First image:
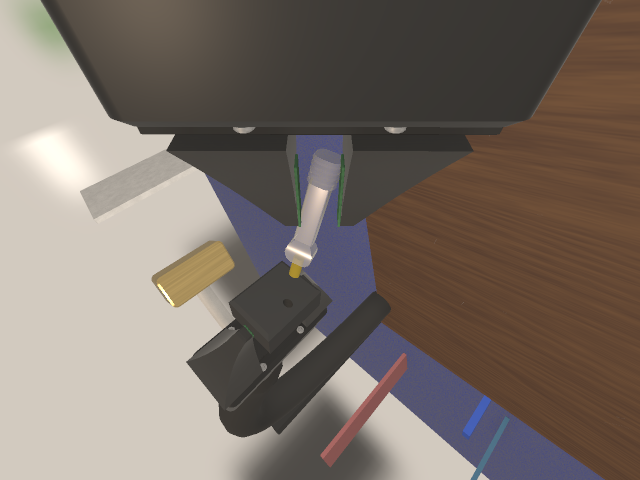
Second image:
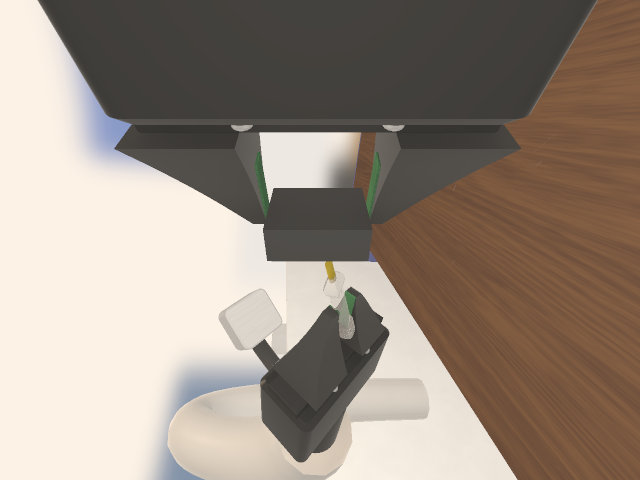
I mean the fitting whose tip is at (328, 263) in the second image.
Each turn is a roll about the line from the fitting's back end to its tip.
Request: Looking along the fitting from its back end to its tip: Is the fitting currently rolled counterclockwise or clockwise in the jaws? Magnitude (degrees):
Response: Clockwise, 20°
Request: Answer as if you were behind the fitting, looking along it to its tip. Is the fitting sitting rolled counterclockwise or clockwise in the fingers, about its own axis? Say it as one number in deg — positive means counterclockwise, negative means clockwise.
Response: -20
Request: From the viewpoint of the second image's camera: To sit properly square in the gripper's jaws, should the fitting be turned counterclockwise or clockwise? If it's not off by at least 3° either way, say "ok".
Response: Clockwise
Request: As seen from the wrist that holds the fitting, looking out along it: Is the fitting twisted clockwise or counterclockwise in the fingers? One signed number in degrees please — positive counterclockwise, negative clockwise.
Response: -20
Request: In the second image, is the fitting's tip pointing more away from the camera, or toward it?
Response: Toward
